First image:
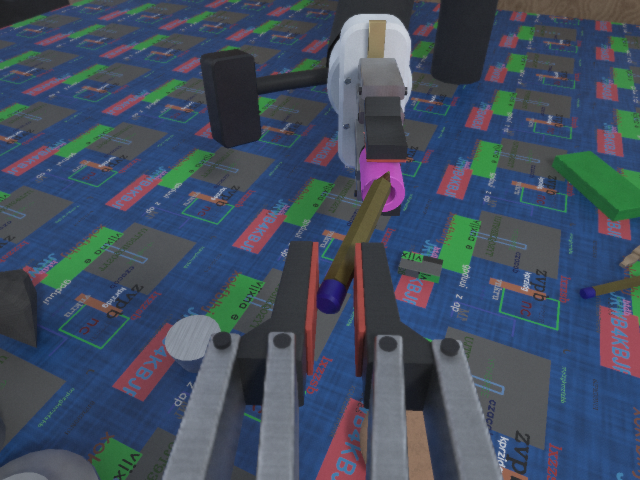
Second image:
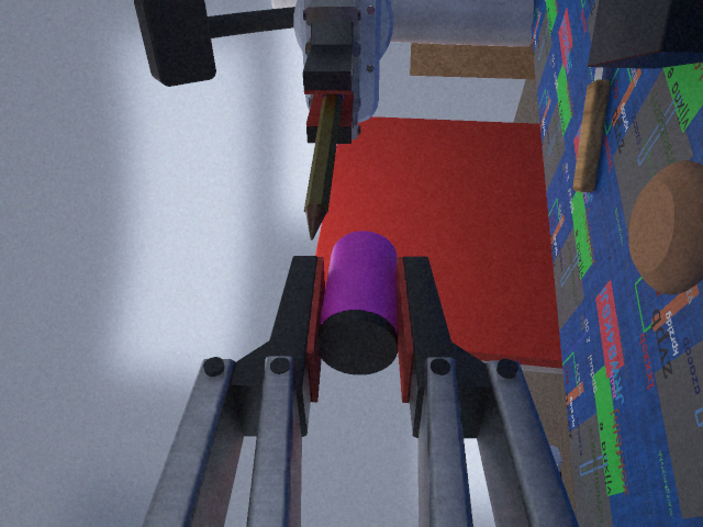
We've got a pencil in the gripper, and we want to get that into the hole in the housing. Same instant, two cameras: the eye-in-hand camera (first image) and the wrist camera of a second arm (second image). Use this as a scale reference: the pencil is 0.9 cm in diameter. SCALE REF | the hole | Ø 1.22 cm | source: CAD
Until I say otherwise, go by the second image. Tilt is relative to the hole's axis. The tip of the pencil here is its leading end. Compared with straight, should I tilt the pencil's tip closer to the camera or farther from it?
Closer to the camera.
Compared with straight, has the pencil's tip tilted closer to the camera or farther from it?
Farther from the camera.
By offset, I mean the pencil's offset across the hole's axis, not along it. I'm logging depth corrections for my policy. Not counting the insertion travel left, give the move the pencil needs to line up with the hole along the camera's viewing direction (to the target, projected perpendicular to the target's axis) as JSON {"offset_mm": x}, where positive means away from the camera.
{"offset_mm": -3.2}
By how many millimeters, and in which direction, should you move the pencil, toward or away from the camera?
3.2 mm toward the camera
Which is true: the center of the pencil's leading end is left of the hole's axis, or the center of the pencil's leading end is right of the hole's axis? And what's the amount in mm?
Left, 18.6 mm
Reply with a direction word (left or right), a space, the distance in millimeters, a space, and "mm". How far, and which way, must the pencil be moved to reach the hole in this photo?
right 18.6 mm
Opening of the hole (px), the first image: [383, 194]
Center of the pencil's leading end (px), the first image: [388, 171]
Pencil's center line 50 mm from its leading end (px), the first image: [358, 236]
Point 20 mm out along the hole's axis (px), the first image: [386, 218]
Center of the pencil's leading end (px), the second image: [311, 239]
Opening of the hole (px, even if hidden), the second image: [364, 257]
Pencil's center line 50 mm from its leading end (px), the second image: [326, 143]
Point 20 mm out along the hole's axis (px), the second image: [366, 224]
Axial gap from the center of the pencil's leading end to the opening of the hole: 10.0 mm
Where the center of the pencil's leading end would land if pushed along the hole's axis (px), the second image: [307, 256]
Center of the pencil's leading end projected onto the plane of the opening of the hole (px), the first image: [387, 161]
